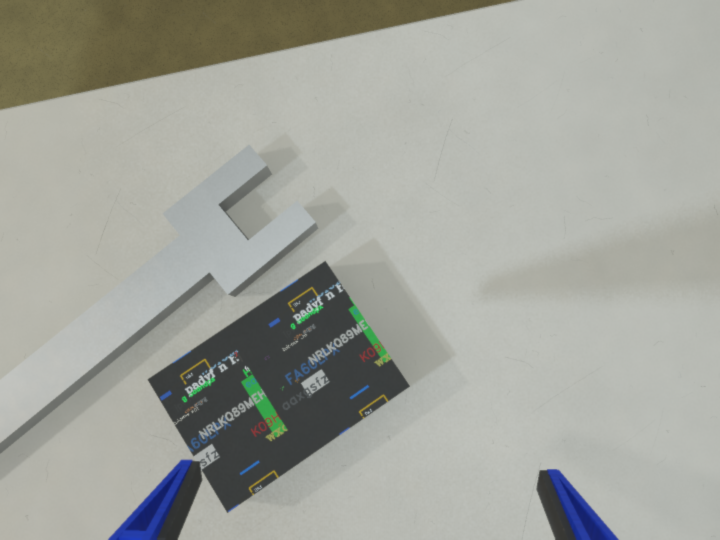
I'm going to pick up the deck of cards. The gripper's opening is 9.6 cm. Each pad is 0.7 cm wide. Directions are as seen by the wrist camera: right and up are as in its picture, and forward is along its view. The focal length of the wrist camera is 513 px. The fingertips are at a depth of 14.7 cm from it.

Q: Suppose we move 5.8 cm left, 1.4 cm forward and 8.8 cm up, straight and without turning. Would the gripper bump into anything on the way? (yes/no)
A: no

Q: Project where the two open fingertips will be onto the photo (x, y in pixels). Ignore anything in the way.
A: (30, 172) and (334, 176)

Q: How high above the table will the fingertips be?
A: 8.2 cm

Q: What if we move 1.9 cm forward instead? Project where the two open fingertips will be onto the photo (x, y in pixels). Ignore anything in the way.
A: (219, 446) and (516, 454)

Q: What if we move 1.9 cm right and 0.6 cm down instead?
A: (266, 490) and (602, 499)

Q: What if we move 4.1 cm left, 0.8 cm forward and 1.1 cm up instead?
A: (75, 423) and (392, 431)

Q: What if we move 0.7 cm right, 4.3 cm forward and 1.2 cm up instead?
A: (256, 392) and (516, 398)
